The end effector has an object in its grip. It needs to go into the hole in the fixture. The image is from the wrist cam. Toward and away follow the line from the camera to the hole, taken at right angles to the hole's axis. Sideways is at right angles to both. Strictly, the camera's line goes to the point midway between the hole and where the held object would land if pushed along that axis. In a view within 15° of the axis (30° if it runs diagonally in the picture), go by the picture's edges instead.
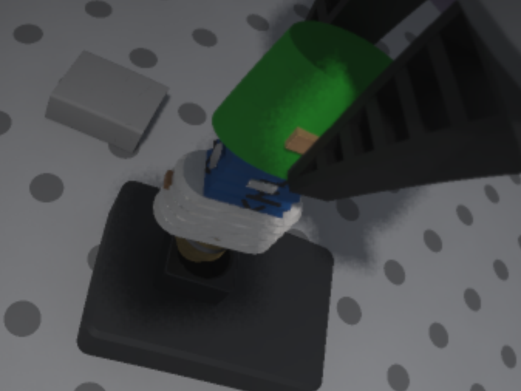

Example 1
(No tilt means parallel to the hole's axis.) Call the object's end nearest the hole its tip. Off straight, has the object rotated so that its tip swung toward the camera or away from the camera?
Toward the camera

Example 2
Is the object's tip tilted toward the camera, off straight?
Yes.

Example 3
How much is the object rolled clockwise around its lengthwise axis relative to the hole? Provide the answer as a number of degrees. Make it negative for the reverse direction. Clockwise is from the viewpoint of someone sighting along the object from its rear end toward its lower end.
-6

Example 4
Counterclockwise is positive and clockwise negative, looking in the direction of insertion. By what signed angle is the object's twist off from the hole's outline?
+6°
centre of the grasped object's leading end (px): [194, 245]
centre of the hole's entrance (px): [205, 251]
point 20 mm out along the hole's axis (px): [232, 222]
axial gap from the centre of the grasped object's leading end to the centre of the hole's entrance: 1 mm
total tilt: 4°
